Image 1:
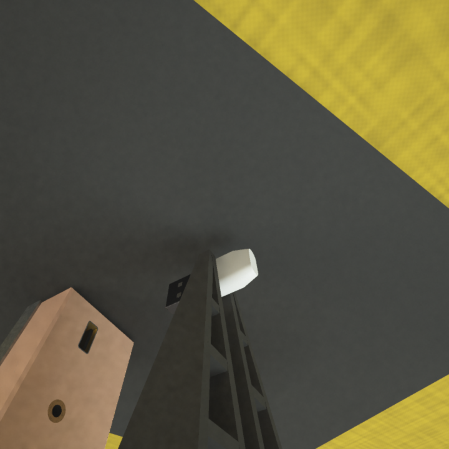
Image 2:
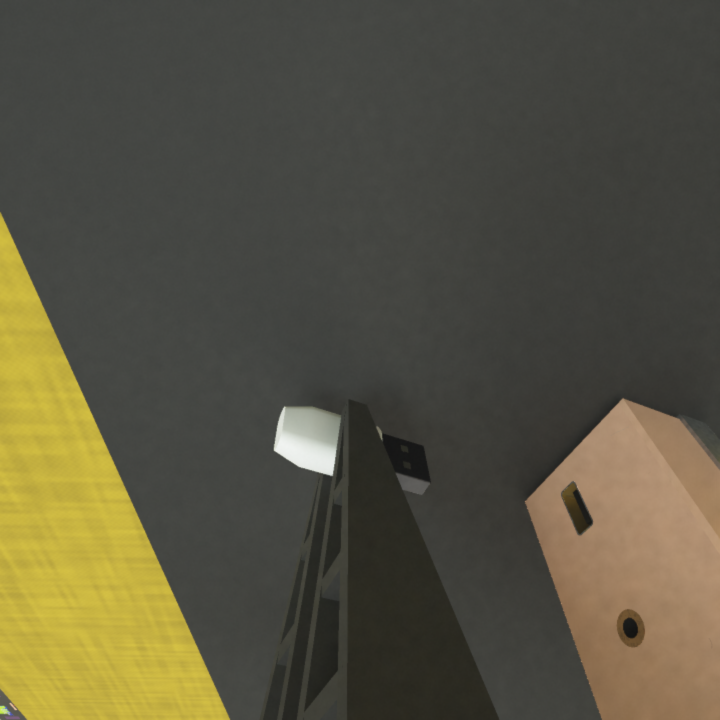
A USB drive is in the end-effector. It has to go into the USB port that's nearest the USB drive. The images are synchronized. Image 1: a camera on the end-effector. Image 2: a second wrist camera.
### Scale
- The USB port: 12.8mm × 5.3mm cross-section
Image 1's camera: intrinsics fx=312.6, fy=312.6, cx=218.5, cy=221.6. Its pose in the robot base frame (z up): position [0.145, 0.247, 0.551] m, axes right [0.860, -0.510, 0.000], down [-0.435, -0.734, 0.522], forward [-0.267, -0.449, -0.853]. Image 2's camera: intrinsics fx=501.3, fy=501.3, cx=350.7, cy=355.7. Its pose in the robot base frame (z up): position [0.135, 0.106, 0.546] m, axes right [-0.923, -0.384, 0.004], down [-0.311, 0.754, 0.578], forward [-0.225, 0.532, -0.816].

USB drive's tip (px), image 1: (170, 298)
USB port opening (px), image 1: (88, 336)
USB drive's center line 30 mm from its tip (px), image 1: (240, 267)
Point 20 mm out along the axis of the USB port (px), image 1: (125, 320)
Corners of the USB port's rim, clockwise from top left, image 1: (89, 321), (97, 328), (87, 353), (78, 346)
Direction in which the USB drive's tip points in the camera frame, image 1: [-0.86, 0.43, 0.27]
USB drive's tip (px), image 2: (423, 469)
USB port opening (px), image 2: (576, 507)
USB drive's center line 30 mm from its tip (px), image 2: (302, 434)
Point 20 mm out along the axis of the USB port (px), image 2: (509, 487)
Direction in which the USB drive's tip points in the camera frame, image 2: [0.92, 0.31, 0.23]
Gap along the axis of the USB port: 43 mm
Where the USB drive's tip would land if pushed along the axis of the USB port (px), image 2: (574, 514)
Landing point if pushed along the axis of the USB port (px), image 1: (85, 337)
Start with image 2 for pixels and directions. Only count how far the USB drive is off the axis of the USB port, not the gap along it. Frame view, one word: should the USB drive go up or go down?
up
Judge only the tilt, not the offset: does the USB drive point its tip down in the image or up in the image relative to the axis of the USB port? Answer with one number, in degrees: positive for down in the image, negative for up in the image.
0
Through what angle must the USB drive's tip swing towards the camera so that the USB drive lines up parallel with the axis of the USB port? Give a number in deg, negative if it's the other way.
0
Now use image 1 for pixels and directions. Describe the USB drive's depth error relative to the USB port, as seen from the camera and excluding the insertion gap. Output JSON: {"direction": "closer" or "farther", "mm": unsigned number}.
{"direction": "closer", "mm": 2}
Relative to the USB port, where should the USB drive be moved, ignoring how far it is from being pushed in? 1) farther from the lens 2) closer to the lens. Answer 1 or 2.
1
